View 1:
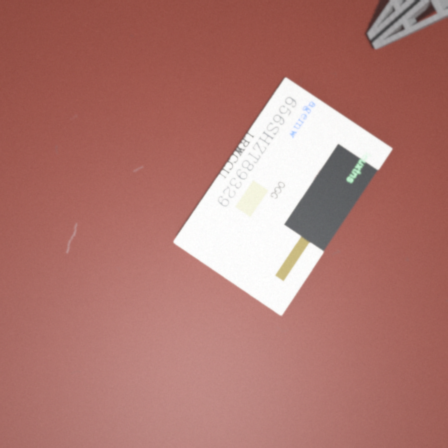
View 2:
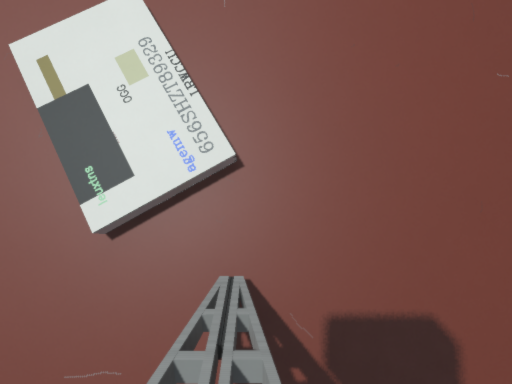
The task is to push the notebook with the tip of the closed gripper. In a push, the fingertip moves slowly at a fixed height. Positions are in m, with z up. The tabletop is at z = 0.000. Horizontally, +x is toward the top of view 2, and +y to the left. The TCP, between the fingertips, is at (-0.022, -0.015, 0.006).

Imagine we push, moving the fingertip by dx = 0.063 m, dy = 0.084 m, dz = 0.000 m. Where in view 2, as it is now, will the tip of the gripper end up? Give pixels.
(85, 164)

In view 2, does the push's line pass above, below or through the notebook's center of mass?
Below it

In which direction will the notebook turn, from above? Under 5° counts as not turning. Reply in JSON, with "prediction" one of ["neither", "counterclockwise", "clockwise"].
{"prediction": "clockwise"}

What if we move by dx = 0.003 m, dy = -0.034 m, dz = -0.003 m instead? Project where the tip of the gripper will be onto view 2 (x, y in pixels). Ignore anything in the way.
(296, 274)
